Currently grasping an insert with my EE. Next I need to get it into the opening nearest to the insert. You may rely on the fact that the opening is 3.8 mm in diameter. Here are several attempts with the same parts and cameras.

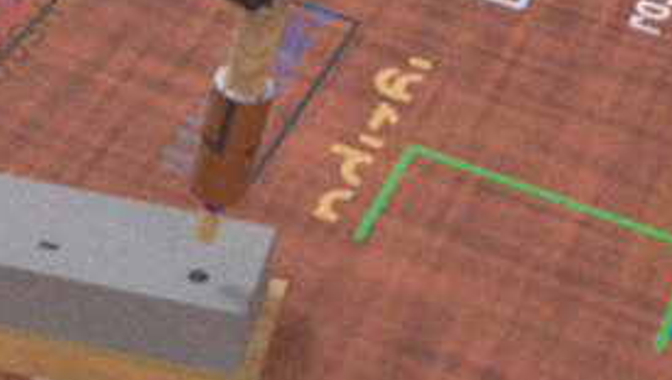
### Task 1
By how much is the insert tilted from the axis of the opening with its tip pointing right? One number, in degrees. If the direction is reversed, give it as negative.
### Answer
-7
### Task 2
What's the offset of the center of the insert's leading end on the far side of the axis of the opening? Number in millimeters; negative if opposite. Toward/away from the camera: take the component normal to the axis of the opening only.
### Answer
+0.9
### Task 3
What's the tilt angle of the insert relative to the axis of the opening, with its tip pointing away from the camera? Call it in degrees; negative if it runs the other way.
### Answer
+6
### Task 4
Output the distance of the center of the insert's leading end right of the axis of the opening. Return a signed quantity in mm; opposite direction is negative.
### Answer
+0.6
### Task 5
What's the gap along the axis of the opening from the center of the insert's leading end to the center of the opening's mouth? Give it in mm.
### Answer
7.7 mm

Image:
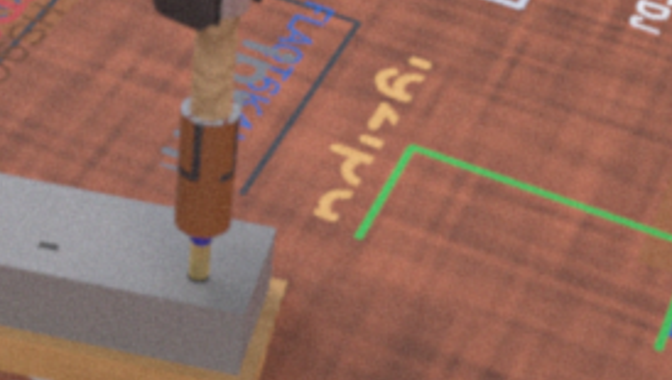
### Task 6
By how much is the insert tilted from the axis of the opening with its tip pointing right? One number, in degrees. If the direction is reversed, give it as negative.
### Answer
0
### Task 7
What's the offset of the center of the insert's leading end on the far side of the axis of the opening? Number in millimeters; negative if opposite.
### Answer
0.0
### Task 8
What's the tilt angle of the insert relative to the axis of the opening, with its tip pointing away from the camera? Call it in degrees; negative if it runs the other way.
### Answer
0
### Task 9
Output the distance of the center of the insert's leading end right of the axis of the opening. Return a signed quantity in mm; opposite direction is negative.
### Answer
0.0
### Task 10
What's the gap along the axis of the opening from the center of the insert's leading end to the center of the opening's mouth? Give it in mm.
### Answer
0.6 mm

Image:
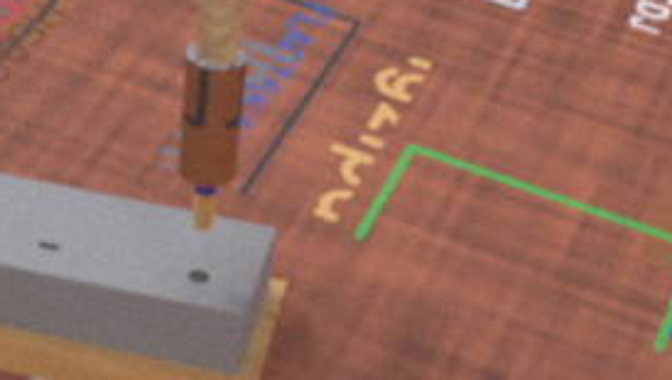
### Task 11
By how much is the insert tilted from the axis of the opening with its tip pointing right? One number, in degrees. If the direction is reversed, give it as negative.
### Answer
0
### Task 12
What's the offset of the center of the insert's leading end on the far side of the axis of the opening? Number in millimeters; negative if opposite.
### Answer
0.0
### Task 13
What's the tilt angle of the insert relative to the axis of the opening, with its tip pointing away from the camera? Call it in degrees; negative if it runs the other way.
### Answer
0
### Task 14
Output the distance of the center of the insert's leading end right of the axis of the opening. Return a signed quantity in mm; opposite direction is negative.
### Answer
0.0
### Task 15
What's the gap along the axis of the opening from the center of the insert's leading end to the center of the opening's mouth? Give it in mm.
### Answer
10.8 mm

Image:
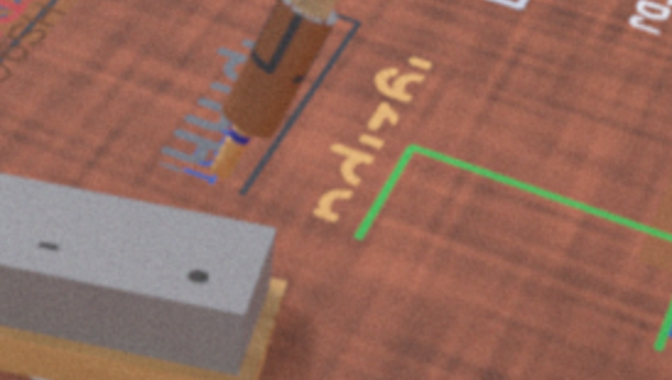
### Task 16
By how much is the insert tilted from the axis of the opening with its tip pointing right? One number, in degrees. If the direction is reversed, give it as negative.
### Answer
-20
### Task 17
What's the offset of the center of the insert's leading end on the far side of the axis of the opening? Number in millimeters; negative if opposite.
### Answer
-1.9
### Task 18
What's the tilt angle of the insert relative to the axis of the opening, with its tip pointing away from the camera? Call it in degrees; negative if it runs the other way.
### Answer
-3
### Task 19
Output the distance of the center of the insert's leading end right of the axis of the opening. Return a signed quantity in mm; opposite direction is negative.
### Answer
+2.1
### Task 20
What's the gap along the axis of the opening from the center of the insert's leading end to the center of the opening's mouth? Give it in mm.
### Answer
22.7 mm

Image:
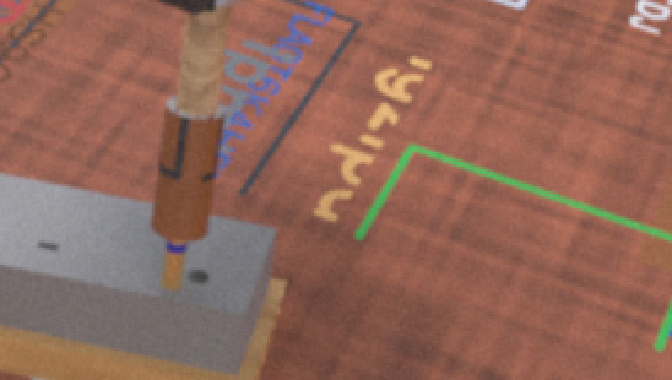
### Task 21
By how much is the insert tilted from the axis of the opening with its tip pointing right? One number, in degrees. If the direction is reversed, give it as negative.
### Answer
-3
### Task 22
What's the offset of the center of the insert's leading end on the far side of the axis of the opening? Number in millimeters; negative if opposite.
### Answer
-3.5
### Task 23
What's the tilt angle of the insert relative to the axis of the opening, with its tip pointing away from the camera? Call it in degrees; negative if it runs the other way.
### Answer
-9
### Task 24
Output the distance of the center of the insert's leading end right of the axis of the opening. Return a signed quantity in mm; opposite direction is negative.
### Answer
-4.4
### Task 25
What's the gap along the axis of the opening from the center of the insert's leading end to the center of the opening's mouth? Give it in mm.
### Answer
0.4 mm
